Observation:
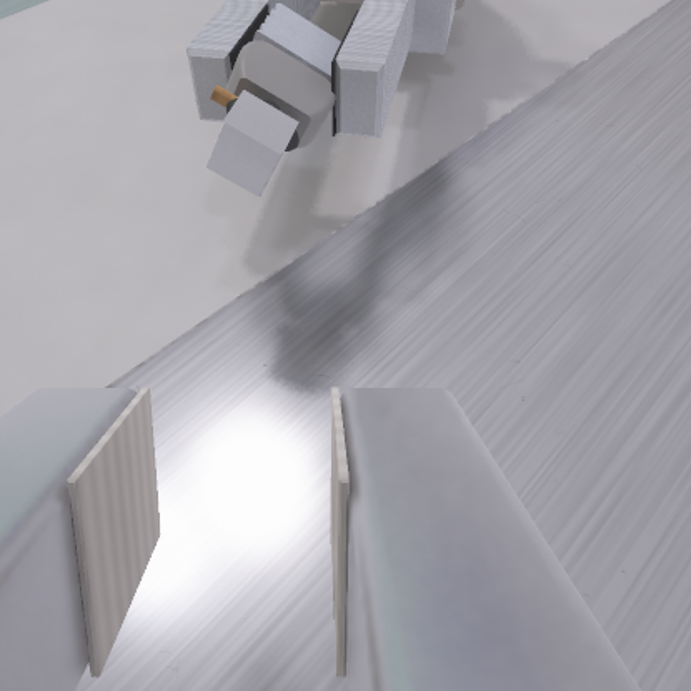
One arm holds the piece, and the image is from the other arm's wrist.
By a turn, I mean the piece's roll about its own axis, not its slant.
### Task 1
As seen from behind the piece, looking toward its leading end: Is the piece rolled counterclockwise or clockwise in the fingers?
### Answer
Counterclockwise

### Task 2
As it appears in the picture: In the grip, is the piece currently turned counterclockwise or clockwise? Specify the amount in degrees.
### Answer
Clockwise, 28°

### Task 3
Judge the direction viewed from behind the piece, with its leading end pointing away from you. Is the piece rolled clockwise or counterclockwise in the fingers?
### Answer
Counterclockwise

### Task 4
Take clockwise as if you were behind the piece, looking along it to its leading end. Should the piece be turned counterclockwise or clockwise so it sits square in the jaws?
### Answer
Clockwise
